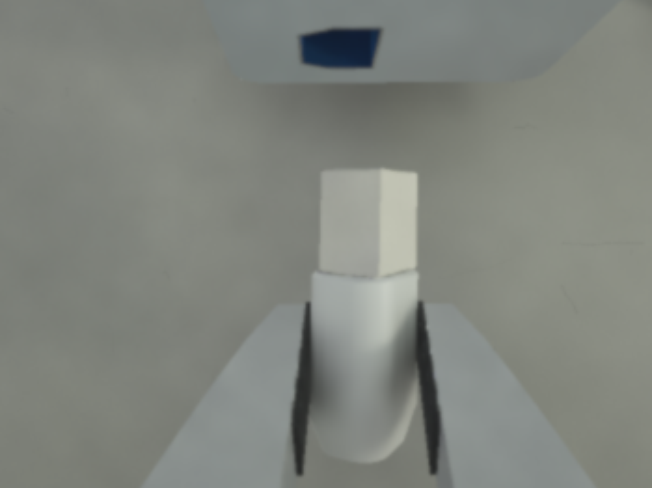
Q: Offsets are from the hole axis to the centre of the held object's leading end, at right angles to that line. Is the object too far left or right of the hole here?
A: right
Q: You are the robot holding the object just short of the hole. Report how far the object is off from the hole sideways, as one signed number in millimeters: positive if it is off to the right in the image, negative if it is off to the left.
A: +5 mm
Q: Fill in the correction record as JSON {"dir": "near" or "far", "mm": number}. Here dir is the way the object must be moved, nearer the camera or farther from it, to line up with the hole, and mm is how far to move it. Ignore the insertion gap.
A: {"dir": "near", "mm": 4}
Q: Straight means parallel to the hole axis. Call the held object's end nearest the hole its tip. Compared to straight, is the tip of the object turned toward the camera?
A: Yes
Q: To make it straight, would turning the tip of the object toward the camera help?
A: No
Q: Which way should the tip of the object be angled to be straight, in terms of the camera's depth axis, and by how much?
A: Away from the camera, 8.6°
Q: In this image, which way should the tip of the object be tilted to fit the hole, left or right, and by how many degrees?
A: Left, 2.6 degrees
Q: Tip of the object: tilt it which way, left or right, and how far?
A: 2.6° to the left
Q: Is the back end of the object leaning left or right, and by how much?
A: Left, 2.6°
